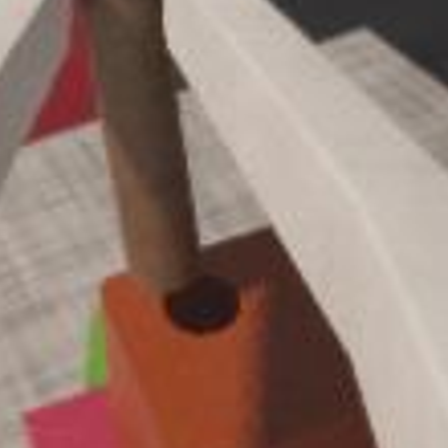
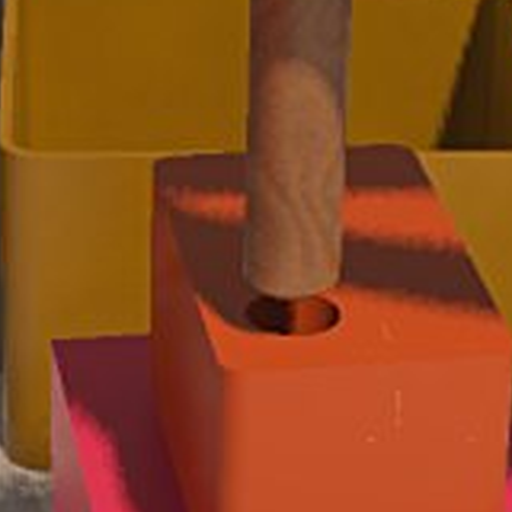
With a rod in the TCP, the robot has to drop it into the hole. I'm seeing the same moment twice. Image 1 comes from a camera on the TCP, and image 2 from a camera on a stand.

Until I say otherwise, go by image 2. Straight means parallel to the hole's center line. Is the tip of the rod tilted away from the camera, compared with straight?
Yes
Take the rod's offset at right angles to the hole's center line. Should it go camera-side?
No.
